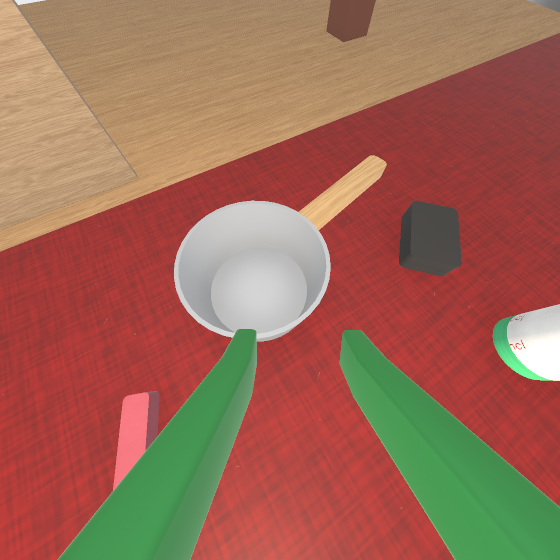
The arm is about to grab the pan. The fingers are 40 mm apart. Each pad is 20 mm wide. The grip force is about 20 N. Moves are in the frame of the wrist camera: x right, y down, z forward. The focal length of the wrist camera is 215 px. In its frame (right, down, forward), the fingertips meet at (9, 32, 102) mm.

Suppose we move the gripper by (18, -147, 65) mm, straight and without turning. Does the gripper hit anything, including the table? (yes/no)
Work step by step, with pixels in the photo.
Path of the gripper's tip: (298, 348) to (315, 132)
Height above the table: 117 mm to 117 mm
Nothing is in the way.
Answer: no
